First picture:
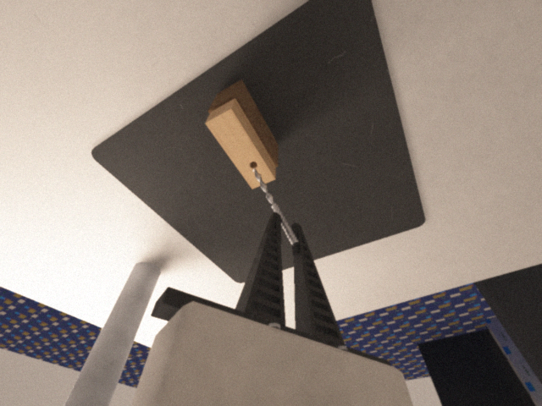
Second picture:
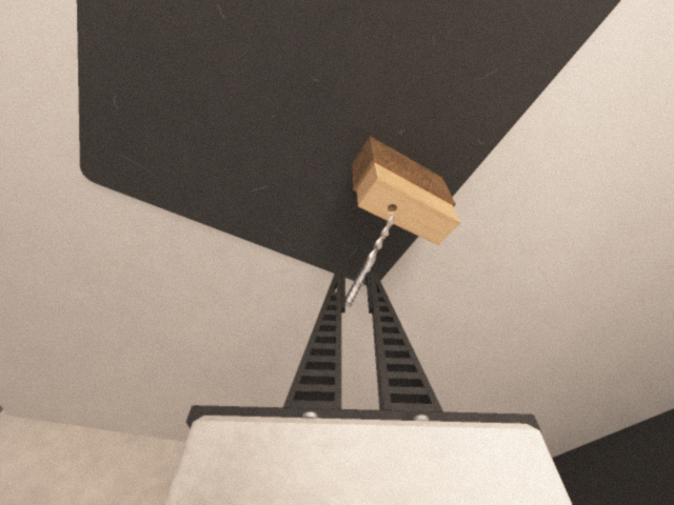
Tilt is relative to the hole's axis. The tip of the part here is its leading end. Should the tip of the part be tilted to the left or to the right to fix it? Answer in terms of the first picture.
The tip should be tilted to the right.
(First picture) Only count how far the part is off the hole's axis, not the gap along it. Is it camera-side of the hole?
Yes.
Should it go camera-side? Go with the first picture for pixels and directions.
No.
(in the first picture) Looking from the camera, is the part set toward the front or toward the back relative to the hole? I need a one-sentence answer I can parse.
It is set toward the front.
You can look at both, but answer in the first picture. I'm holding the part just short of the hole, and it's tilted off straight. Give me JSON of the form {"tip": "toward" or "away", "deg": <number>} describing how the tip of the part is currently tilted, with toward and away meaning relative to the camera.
{"tip": "toward", "deg": 6}
